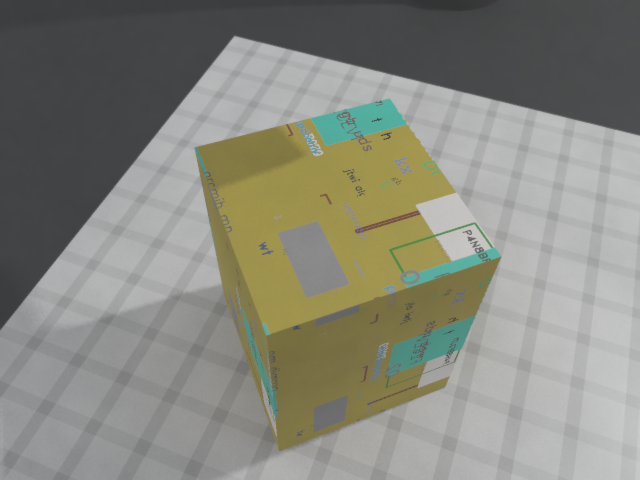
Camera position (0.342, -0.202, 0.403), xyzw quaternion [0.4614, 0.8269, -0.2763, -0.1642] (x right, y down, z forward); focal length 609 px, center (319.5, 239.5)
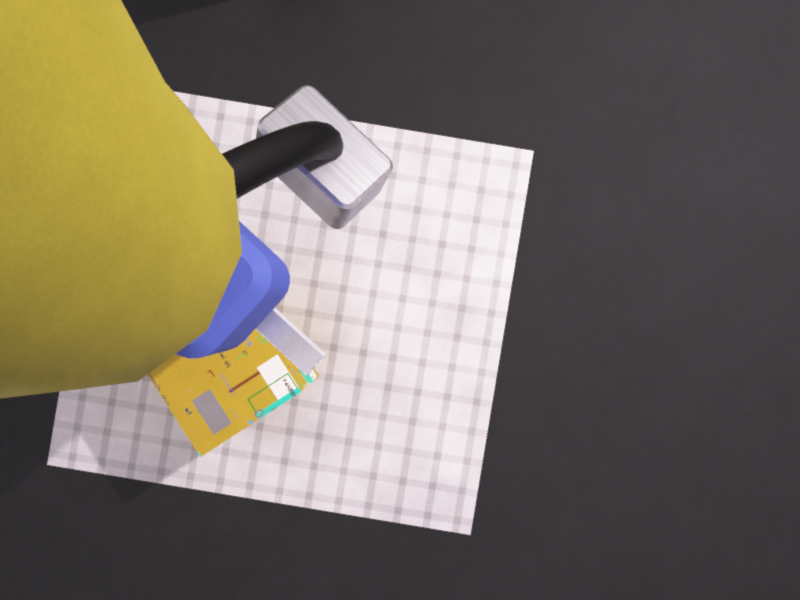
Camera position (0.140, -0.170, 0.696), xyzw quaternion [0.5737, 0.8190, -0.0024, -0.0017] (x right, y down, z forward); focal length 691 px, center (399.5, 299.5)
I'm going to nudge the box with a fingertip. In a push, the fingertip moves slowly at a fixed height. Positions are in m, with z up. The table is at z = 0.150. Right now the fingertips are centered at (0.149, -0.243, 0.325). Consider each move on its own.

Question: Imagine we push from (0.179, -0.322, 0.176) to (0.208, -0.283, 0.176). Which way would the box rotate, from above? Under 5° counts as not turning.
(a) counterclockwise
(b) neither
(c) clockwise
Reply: b

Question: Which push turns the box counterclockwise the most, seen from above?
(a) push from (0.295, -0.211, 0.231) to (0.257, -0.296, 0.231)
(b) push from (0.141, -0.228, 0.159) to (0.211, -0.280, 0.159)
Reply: (b)

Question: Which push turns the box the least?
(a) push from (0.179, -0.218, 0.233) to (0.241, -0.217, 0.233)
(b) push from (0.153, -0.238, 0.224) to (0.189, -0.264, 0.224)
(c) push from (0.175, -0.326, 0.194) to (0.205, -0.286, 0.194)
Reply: (c)
